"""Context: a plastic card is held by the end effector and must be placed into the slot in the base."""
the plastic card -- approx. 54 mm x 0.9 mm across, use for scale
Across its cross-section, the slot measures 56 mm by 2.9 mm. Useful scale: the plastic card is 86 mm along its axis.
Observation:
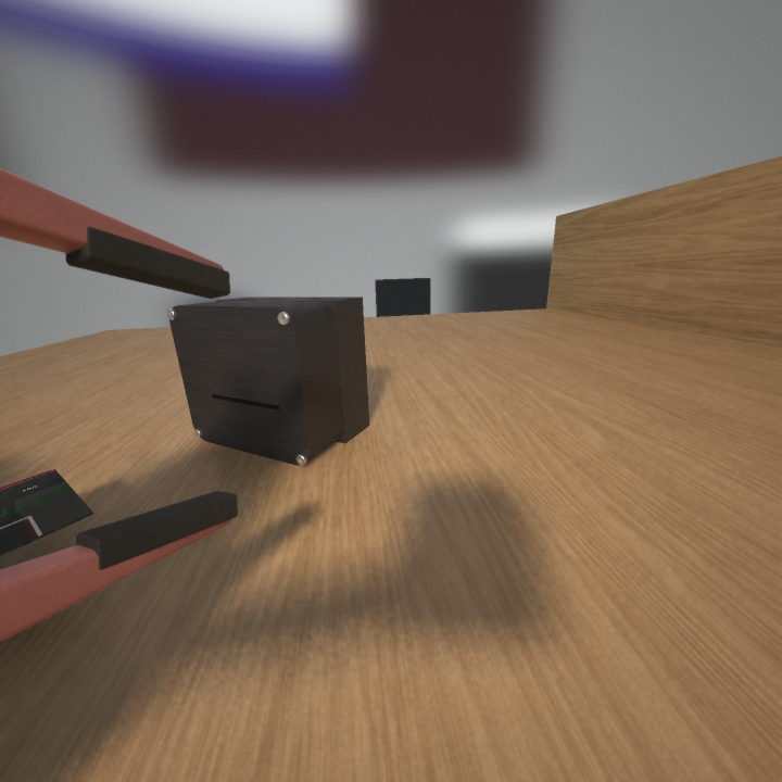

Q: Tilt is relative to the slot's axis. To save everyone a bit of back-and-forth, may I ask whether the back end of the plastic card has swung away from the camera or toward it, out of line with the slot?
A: Away

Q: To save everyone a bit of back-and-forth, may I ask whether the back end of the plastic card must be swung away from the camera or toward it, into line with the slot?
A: Toward

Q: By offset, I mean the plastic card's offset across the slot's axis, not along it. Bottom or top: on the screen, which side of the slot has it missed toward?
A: bottom

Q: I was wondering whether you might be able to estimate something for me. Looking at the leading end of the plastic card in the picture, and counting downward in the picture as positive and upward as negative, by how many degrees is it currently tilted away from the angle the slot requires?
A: +3°

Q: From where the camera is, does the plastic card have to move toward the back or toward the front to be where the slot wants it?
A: front

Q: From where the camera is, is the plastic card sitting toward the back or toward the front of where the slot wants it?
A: back

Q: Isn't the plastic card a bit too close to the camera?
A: No
